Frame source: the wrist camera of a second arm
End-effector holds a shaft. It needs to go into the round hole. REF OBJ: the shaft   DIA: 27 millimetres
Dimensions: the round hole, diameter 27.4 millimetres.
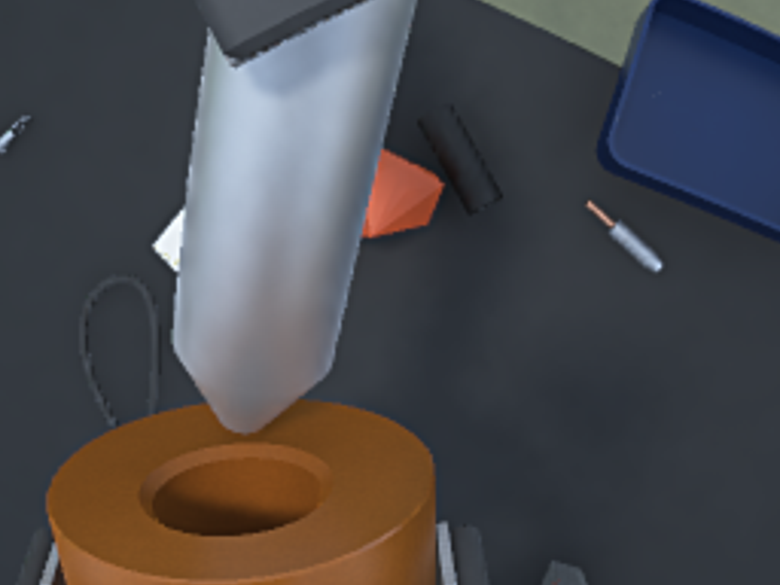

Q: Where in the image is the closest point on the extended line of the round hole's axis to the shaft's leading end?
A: (232, 460)
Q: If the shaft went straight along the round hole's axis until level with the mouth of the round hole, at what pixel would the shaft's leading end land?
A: (245, 439)
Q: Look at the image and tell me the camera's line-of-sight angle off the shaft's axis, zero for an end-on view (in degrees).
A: 50 deg
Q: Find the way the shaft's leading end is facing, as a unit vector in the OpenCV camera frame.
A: [-0.22, 0.88, 0.43]
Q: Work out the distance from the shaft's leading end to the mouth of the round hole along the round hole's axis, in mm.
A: 4.4 mm
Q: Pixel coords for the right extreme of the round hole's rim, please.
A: (320, 475)
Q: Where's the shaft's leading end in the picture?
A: (242, 417)
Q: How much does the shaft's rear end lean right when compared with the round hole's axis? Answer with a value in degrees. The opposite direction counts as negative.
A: +11
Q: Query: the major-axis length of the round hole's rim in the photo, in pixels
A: 171 px
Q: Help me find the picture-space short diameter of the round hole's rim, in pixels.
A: 80 px
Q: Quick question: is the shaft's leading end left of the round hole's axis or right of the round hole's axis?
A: Right
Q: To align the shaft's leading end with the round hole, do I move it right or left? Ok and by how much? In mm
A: Left, 2.5 mm
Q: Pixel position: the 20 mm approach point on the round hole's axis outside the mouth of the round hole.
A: (221, 366)
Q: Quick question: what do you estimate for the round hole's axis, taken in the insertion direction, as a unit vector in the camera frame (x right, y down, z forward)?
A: [0.03, 0.98, 0.18]
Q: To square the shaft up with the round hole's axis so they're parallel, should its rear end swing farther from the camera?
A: Yes
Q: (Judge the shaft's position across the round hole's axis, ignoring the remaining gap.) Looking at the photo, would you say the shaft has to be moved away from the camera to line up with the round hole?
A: No
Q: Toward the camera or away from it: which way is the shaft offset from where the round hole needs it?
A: Away
